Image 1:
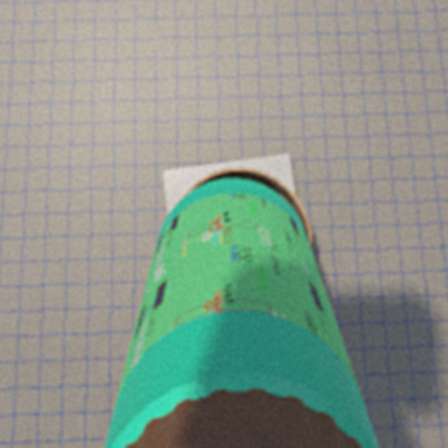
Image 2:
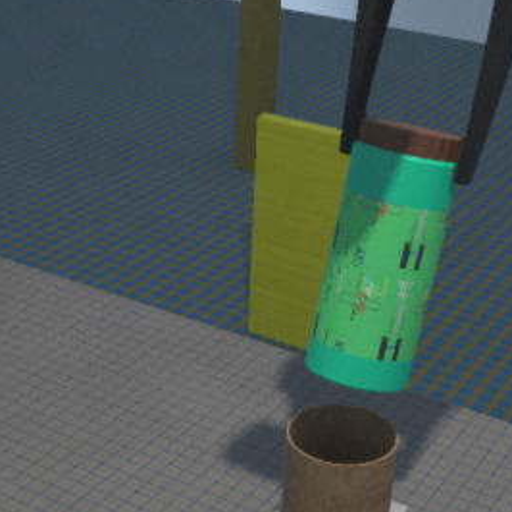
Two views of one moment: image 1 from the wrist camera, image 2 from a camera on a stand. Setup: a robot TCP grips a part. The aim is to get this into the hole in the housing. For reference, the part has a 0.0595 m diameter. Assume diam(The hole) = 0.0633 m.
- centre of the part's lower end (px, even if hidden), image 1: (232, 253)
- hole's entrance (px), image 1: (240, 242)
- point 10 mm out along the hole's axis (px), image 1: (241, 244)
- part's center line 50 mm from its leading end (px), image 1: (234, 319)
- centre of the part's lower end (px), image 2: (355, 375)
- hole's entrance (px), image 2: (342, 433)
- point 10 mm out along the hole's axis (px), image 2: (343, 419)
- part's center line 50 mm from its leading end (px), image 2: (375, 291)
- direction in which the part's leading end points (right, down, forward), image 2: [-0.20, 0.94, 0.27]
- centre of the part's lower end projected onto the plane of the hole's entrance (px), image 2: (349, 436)
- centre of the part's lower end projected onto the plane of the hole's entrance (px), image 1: (229, 241)
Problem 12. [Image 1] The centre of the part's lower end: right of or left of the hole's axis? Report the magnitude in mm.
left, 5 mm
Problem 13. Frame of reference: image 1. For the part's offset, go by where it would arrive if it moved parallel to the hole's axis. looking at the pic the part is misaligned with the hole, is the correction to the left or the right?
to the right
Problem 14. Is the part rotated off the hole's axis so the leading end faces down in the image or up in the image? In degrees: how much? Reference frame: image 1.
up, 16 degrees
